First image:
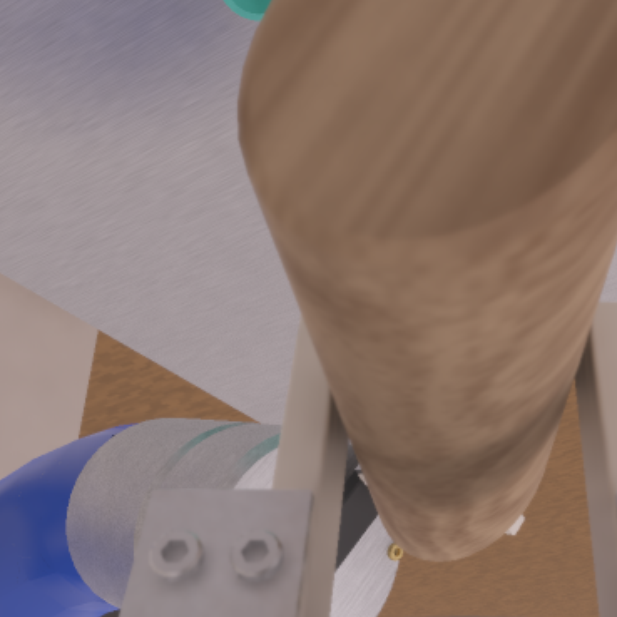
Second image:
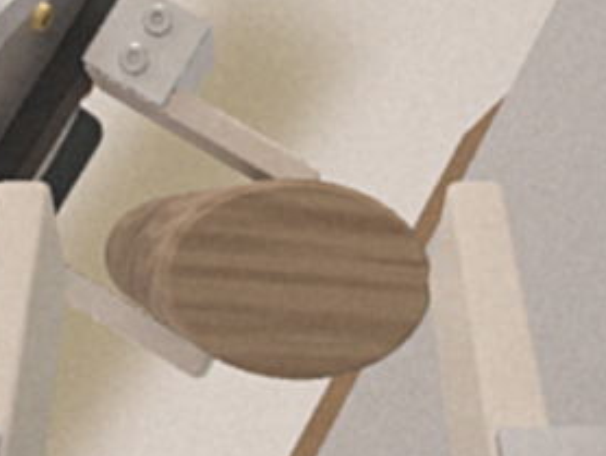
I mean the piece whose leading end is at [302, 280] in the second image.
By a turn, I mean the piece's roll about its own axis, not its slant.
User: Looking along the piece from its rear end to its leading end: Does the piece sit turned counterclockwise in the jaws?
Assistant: no
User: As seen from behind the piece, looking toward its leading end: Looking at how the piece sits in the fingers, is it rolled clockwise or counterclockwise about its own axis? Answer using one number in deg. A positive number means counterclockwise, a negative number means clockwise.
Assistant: -28
